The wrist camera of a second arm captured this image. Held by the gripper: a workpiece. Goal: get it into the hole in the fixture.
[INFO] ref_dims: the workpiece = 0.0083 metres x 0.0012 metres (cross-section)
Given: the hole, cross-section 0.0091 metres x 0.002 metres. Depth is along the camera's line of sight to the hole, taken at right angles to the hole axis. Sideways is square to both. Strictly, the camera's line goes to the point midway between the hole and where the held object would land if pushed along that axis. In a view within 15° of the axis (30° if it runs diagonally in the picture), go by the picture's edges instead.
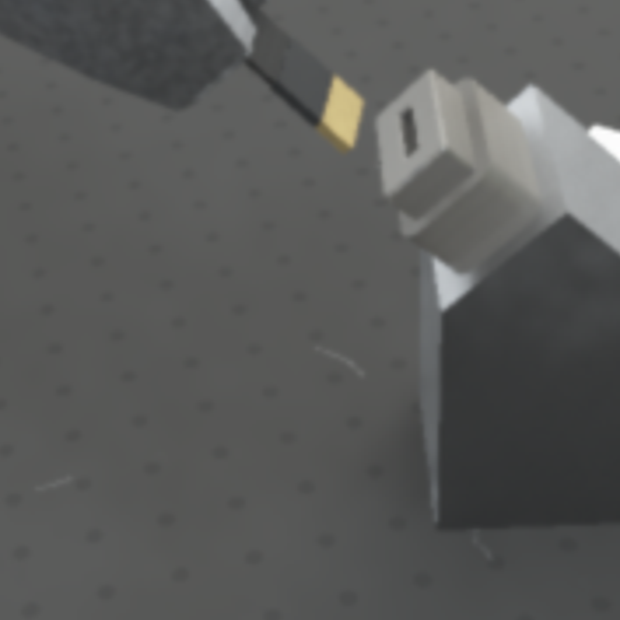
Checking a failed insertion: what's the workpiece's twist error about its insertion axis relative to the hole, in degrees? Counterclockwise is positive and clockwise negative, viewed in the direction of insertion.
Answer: -8°
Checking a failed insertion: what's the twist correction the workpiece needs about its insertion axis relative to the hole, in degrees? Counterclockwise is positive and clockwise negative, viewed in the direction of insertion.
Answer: 8°
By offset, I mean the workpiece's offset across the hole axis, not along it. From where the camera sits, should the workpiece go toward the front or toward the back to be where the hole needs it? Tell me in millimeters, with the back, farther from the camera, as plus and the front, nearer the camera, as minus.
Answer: +18.1 mm
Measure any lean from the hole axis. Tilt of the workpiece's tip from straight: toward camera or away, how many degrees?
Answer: Toward, 6°
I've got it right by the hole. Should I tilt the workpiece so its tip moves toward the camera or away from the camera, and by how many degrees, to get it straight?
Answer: Tip away from the camera, 6°
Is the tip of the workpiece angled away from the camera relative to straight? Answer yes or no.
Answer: no
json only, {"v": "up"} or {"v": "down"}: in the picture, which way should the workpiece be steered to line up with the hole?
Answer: {"v": "up"}
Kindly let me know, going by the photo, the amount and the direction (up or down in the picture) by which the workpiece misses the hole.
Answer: Down, 3.1 mm
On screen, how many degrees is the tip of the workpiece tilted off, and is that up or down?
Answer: 4°, down
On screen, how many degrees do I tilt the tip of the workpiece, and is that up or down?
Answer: 4°, up
